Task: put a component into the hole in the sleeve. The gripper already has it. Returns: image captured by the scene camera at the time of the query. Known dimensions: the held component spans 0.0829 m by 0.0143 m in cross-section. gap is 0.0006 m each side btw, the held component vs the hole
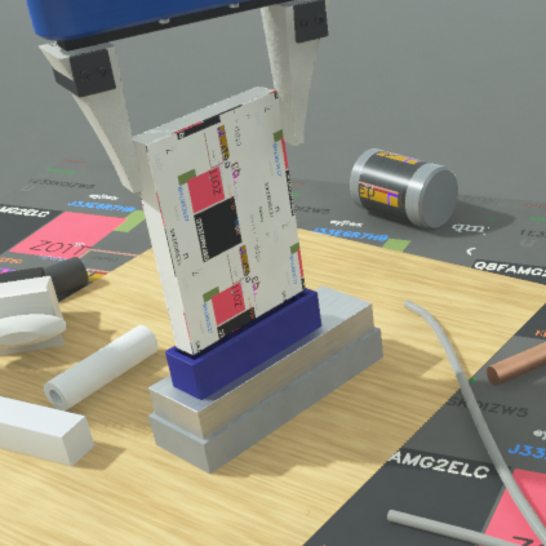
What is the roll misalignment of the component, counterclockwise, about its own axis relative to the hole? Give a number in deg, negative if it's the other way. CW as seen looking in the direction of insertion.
0
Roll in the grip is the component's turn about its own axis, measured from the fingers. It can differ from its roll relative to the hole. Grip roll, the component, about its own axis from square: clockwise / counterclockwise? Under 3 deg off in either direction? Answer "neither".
counterclockwise
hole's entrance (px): (244, 320)
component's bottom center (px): (243, 317)
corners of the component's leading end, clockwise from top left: (177, 347), (288, 283), (304, 289), (193, 354)
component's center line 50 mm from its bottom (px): (227, 232)
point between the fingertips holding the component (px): (216, 165)
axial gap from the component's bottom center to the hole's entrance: 2.2 mm
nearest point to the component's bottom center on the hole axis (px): (243, 317)
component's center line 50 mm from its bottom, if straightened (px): (228, 232)
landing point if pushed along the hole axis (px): (244, 320)
